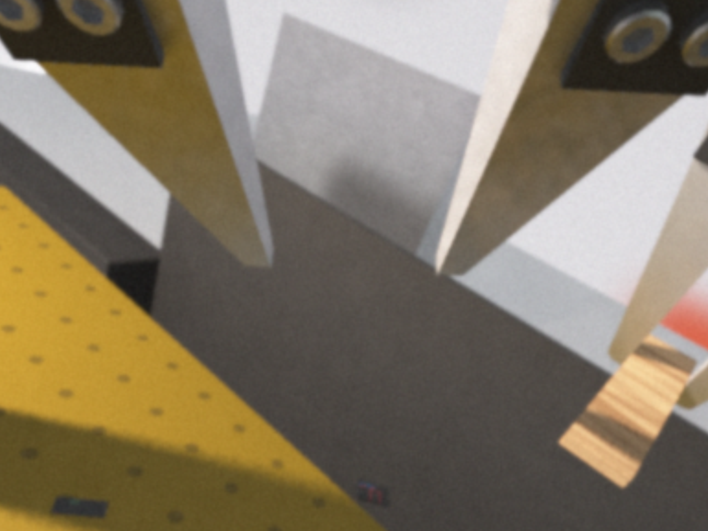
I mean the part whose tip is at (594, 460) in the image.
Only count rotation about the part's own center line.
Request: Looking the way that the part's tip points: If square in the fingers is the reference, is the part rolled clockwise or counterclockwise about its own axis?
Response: Clockwise
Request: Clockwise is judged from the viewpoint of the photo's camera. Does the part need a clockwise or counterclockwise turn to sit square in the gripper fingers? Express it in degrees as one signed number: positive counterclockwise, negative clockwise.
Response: -4.5
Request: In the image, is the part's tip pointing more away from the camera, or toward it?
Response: Toward
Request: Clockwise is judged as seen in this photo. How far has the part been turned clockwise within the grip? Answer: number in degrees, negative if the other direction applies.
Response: -4.5
